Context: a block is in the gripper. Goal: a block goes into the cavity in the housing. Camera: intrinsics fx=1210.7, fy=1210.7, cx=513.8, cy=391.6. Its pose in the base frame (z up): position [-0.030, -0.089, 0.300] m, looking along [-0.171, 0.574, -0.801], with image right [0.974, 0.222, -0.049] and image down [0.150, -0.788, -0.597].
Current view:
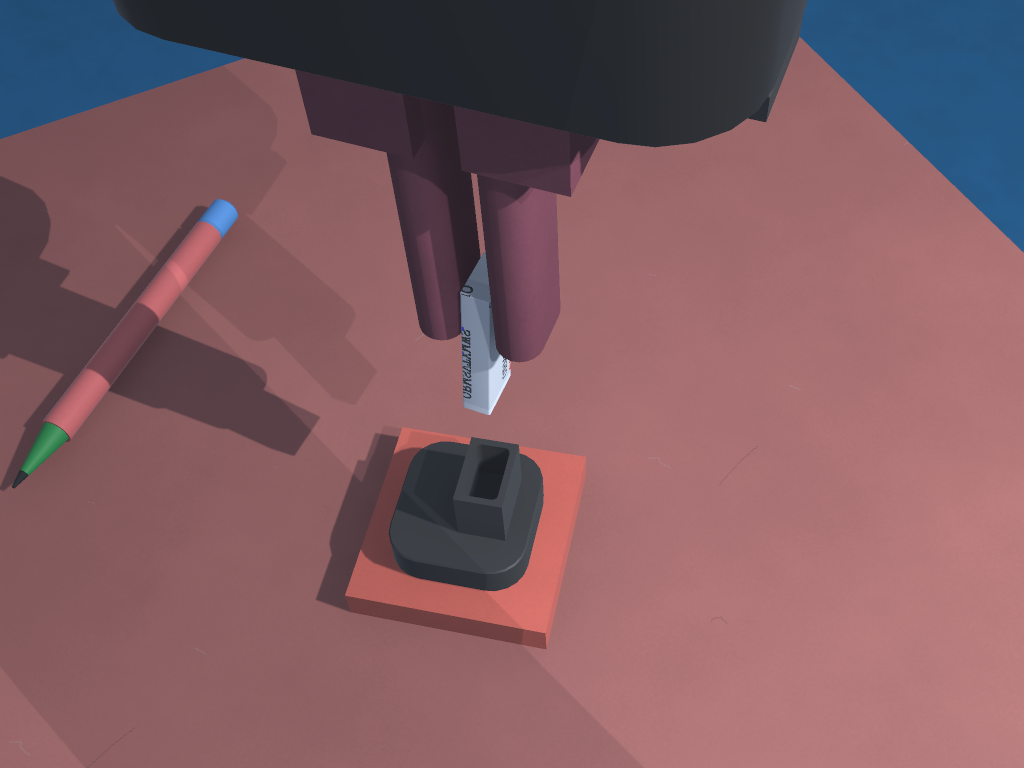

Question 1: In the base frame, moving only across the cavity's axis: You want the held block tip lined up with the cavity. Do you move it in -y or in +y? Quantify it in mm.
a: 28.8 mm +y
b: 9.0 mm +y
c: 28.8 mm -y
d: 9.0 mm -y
d

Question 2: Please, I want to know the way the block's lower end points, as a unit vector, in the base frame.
[-0.06, -0.04, -1.00]

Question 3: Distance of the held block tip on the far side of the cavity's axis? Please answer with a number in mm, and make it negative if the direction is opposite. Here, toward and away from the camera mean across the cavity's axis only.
+8.6

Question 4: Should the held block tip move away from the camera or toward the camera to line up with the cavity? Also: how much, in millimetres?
toward, 8.6 mm

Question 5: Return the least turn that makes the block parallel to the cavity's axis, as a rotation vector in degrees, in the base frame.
[3, -3, 0]

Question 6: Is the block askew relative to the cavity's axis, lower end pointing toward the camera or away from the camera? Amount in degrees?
toward, 1 degree

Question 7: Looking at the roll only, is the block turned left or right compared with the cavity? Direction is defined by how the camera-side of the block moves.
left

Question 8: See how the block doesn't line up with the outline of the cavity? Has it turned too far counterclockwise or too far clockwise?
clockwise

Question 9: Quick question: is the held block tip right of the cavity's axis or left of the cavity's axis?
right

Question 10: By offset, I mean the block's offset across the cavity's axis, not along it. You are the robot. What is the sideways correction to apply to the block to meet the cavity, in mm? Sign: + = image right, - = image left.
-2.6 mm
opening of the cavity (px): (486, 471)
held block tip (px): (487, 390)
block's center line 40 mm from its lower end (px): (486, 279)
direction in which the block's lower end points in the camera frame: [-0.02, 0.62, 0.78]
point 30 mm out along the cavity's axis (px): (477, 403)
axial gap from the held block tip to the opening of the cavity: 23.3 mm
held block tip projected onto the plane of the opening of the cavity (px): (493, 443)
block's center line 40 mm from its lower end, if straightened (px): (475, 283)
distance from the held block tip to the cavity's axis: 9.0 mm
